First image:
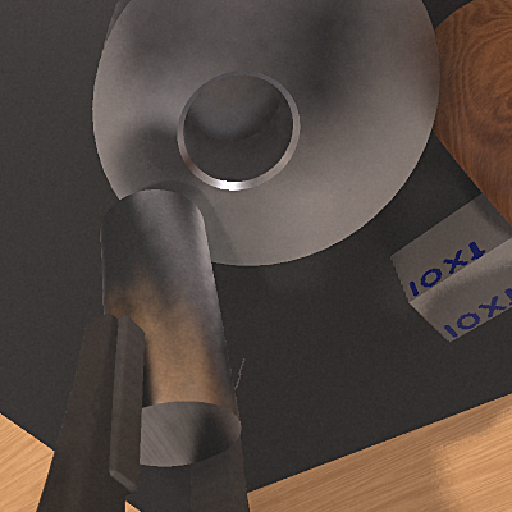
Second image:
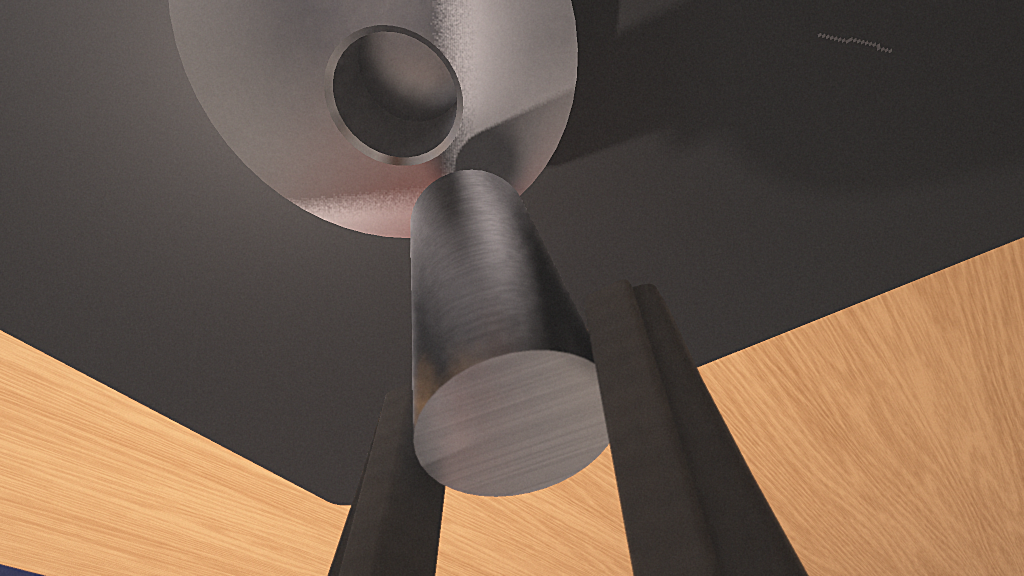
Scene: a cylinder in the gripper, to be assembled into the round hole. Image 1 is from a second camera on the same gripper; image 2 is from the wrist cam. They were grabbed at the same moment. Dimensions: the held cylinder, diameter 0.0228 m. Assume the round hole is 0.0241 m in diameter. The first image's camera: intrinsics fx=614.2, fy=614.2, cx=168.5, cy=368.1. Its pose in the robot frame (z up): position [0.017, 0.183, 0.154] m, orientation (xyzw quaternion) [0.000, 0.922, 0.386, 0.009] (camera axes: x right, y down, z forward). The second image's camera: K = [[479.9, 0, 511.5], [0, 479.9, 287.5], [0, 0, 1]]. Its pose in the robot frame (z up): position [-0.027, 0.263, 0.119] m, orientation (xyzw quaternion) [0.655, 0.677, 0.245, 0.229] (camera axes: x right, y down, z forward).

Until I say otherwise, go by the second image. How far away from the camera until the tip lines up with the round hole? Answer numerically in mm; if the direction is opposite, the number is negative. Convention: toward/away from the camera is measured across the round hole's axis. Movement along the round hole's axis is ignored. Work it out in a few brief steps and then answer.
The second image: tip at [469, 226], round hole at [394, 101]
The first image: tip at [152, 231], round hole at [238, 134]
Let g be the gap along the axis, d the offset away from the second image's camera, and s the offset to the right in the second image
s ≈ 20.0 mm
In the second image it looks 12.3 mm out along the axis: 0.37 g + 0.9 d - 0.25 s = 12.3
In the first image it looks 16.3 mm out along the axis: 0.42 g - 0.45 d + 0.79 s = 16.3
Solving: g = 15.1 mm, d = 13.0 mm
Answer: -13.0

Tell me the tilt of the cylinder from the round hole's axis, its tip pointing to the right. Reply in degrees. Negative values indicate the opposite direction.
-7

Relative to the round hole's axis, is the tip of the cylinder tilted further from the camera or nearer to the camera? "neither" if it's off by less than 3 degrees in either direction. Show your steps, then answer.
Tip at [469, 226]
50 mm back along its center line: [519, 423]
If it were straight, that would be at [445, 457]
The difference has a component of 41.8 px nearer to the camera
At about 5.5 px/mm, that's 41.8 / 5.5 = 7.6 mm
Its rear end leans asin(7.6 / 50) = 9° that way, so its tip points further from the camera
Answer: further
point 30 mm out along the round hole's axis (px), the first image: [248, 207]
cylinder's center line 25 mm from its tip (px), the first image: [162, 319]
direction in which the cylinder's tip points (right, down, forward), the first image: [-0.09, -0.82, 0.57]
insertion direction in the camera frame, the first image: [0.02, -0.71, 0.70]
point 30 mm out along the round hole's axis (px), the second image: [358, 169]
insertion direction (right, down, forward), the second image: [-0.01, -0.63, 0.77]
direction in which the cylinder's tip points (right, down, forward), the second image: [-0.18, -0.54, 0.82]
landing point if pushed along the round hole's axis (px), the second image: [473, 190]
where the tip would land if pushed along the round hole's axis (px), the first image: [154, 196]

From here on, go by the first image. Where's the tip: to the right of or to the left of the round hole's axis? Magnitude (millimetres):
19.2 mm left

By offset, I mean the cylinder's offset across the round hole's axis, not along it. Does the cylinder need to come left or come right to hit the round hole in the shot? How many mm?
Right, 19.2 mm
